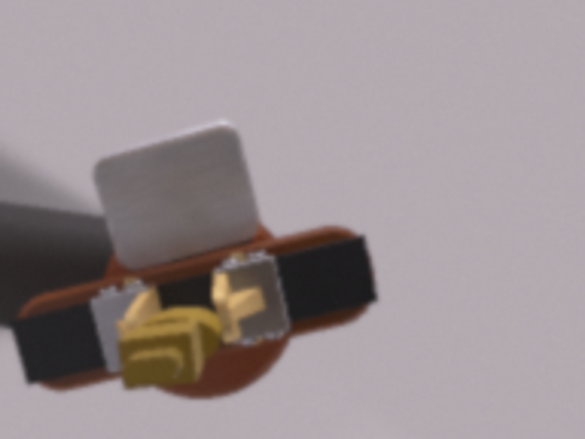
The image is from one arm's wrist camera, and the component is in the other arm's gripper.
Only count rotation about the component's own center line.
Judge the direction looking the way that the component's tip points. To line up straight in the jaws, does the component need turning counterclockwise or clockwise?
clockwise
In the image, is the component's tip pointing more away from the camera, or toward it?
toward
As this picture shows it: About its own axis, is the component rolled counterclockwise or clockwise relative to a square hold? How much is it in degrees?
6° clockwise
